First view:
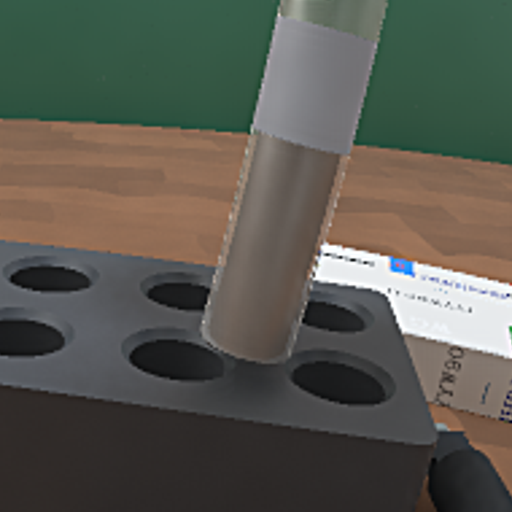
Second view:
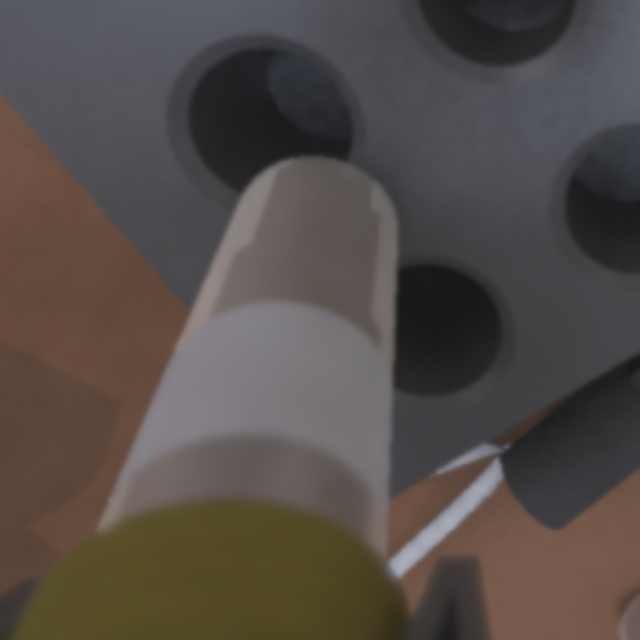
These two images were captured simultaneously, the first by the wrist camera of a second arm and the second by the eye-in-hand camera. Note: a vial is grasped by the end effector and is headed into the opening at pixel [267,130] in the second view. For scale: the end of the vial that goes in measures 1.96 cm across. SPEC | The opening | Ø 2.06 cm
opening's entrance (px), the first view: (178, 352)
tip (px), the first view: (244, 346)
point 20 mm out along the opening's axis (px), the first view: (189, 264)
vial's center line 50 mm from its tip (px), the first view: (308, 110)
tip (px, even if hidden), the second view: (318, 226)
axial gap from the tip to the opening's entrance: 4 mm
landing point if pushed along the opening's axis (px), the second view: (325, 217)
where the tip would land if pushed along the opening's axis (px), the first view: (241, 363)
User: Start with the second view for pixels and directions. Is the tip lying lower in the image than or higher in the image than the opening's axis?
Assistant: lower
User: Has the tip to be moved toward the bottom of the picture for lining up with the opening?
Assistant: no
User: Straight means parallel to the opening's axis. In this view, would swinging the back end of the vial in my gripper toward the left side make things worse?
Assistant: No
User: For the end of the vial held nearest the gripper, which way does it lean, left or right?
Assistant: right
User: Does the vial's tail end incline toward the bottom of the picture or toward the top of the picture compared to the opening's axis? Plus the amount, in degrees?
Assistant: down, 4°
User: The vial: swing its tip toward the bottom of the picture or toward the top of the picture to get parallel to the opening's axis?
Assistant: down
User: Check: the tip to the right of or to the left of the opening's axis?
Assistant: right
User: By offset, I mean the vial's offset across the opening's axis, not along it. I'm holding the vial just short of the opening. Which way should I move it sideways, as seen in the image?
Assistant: Left.
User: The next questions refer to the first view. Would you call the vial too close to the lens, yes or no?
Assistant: Yes
